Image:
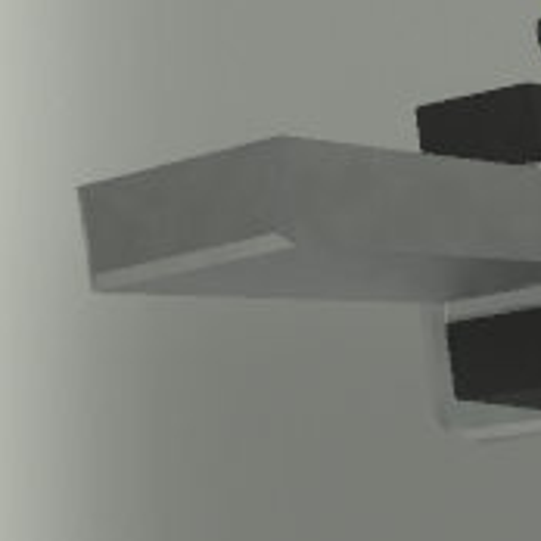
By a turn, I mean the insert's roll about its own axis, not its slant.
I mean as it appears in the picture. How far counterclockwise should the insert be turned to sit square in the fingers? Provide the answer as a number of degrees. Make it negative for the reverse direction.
-1

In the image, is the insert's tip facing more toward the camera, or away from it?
Toward
